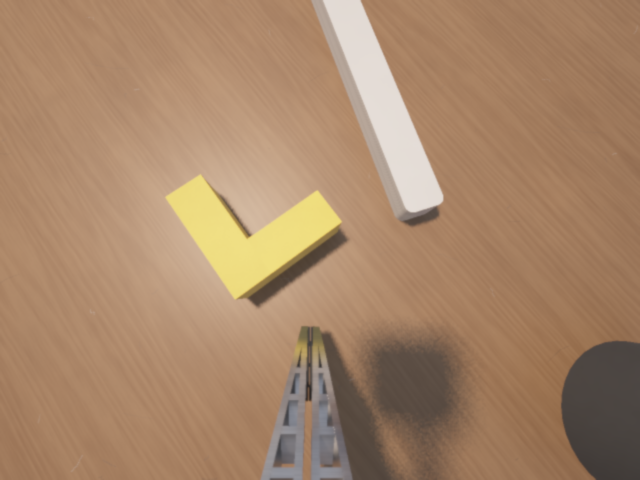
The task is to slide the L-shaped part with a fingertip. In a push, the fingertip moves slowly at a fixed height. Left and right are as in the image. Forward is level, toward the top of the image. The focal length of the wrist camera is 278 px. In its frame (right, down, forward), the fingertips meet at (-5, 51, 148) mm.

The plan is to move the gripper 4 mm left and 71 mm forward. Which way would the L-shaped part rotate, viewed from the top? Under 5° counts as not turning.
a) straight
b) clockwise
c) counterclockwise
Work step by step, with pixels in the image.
The push goes from (310, 335) to (304, 207).
In the image, it goes mostly up.
The center of mass is at (253, 237). Projected to the push's height, it's at (250, 234).
The push's line passes right of the center of mass.
Pushing up, right of the center of mass, turns it counterclockwise.
Answer: c

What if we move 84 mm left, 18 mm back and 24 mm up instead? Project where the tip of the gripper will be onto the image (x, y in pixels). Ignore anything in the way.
(113, 388)
